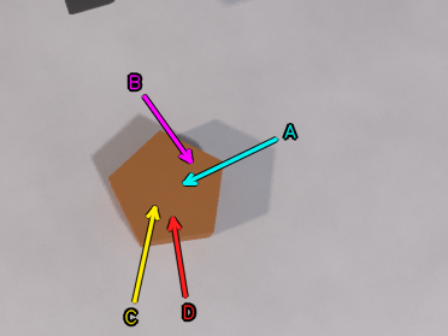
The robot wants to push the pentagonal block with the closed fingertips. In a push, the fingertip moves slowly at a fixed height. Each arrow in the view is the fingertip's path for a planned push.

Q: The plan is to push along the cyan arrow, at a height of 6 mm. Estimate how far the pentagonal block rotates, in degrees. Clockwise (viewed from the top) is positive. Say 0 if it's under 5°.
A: 0
